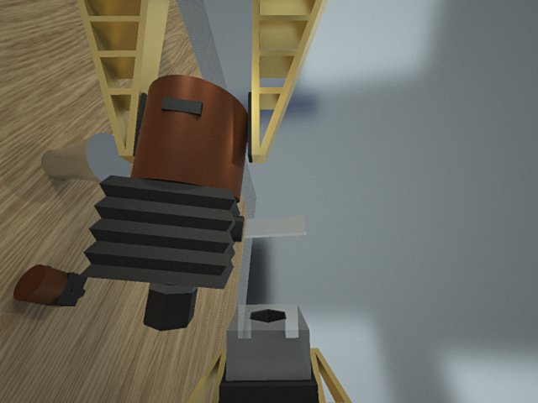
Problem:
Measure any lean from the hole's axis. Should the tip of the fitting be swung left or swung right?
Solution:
It should be swung right.
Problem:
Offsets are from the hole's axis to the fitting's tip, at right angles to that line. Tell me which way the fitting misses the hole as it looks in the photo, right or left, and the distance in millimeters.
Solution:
Left, 27.1 millimeters
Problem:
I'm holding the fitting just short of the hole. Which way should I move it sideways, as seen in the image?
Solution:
Right.
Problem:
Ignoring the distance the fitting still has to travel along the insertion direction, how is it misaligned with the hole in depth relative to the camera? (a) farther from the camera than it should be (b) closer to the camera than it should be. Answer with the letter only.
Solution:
b
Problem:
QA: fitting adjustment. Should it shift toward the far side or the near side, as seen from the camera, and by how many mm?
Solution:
Far side, 20.8 mm
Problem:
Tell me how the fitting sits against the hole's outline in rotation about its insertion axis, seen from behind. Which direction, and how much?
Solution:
Counterclockwise, 5.0 degrees
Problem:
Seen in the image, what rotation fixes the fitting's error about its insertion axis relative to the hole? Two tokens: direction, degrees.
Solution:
clockwise 5.0
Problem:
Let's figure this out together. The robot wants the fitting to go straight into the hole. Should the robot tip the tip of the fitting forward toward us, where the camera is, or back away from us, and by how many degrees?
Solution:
Forward toward us, 1.5 degrees.
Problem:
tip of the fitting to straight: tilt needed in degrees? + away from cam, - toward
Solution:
-1.5°
